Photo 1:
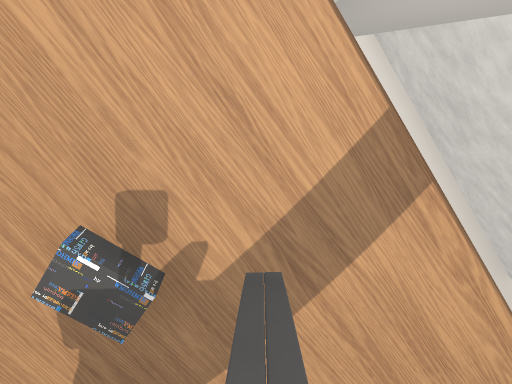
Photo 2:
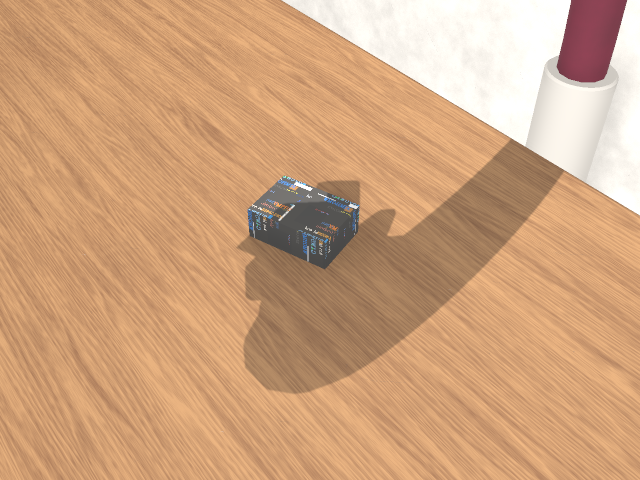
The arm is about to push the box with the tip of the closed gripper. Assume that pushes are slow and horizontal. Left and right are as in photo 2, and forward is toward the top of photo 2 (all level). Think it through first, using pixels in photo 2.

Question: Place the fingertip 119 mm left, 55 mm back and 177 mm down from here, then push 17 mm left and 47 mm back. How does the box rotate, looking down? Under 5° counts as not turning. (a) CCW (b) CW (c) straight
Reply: Center of mass: (303, 220)
Path: (319, 185) to (302, 214)
Looking along the push, its line passes 9 mm right of the center of mass.
Pushing on the right turns it counterclockwise.
Answer: a
